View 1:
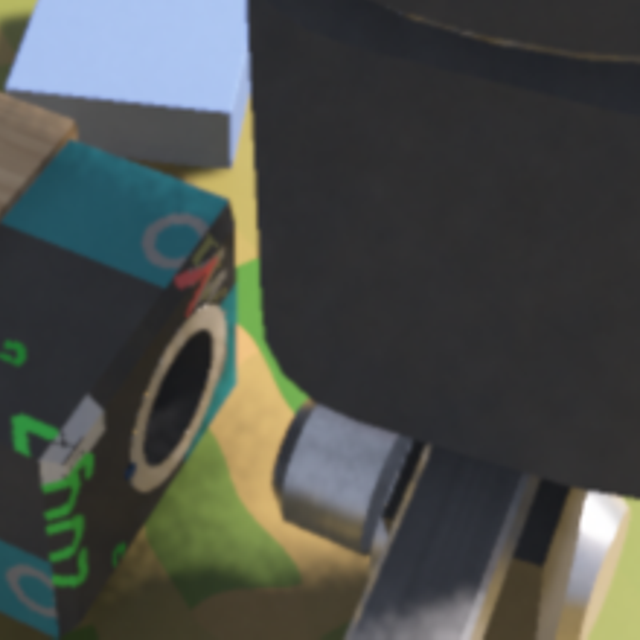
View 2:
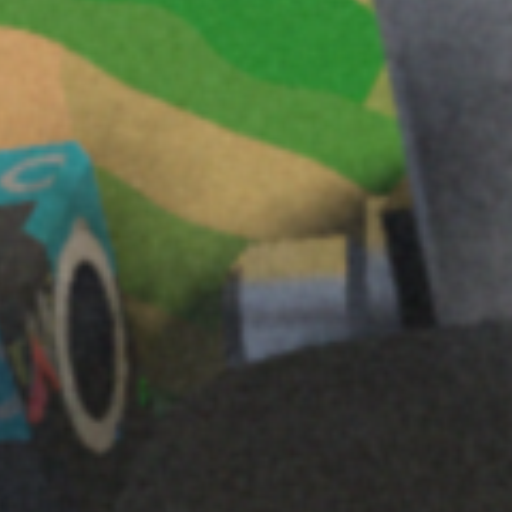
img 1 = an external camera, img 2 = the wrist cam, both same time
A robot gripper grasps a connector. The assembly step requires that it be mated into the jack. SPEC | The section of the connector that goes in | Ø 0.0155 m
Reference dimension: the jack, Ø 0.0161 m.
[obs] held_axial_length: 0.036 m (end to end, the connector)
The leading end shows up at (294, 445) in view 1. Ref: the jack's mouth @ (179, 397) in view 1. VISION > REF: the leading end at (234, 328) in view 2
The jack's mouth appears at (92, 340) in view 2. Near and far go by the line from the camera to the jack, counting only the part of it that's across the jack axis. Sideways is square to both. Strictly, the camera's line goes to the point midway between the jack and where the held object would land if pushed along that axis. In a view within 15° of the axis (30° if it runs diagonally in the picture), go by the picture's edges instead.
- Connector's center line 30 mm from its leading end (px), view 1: (551, 553)
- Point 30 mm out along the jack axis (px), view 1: (426, 500)
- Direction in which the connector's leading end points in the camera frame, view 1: [-0.90, -0.29, 0.32]
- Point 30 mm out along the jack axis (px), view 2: (398, 314)
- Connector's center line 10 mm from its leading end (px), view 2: (337, 319)
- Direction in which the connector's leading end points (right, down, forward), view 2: [-0.99, 0.08, 0.07]
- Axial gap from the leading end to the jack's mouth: 14 mm
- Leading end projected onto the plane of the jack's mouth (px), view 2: (92, 340)
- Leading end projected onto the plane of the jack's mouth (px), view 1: (179, 397)
